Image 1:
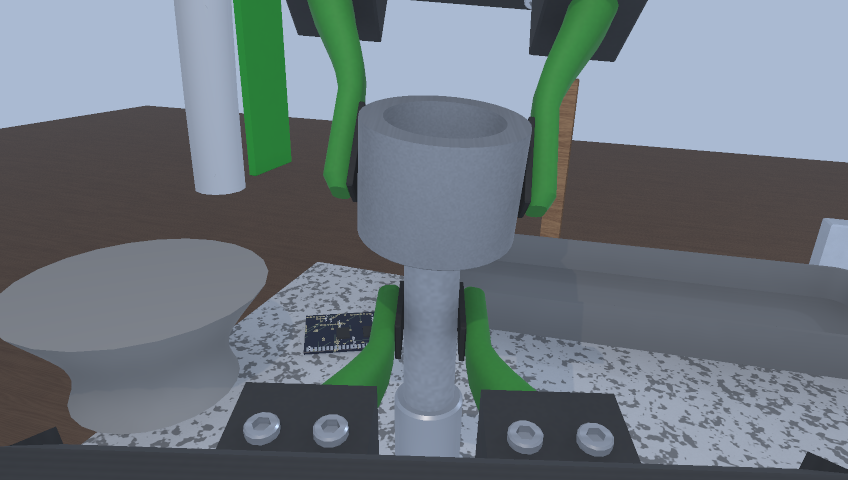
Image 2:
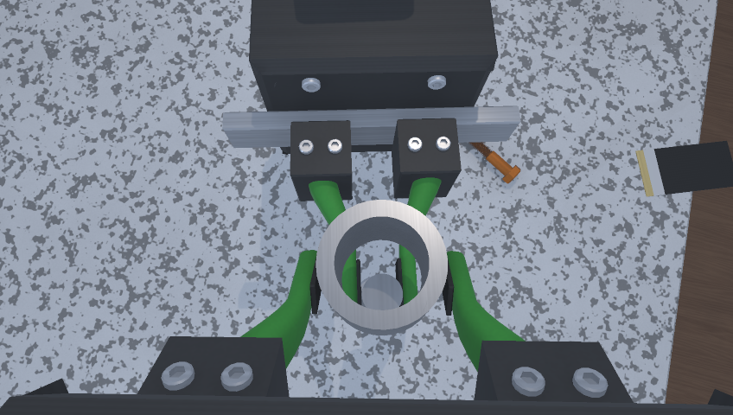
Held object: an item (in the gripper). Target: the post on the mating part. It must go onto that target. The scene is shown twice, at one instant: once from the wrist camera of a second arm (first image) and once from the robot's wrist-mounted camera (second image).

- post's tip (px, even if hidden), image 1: (432, 250)
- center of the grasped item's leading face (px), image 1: (435, 230)
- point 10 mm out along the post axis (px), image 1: (434, 198)
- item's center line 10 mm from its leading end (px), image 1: (440, 176)
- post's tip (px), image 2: (382, 294)
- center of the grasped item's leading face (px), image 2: (381, 278)
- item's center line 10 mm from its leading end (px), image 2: (381, 270)
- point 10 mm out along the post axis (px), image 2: (384, 292)
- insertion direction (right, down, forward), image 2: [-0.03, 0.22, 0.98]
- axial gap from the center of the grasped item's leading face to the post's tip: 5 mm
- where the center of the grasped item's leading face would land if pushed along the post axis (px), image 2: (380, 280)
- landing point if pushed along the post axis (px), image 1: (434, 258)
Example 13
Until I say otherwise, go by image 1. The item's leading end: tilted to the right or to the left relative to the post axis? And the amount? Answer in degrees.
3° left
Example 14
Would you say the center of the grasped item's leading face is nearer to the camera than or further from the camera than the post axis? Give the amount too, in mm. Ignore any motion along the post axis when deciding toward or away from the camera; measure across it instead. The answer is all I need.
4 mm nearer
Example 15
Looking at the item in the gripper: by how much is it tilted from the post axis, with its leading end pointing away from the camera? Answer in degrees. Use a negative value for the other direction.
6
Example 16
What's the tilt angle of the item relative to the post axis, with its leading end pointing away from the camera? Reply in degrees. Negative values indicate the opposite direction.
6
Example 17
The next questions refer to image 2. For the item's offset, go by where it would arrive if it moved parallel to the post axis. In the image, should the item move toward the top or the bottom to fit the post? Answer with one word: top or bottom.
bottom
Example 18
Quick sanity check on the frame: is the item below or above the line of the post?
Above
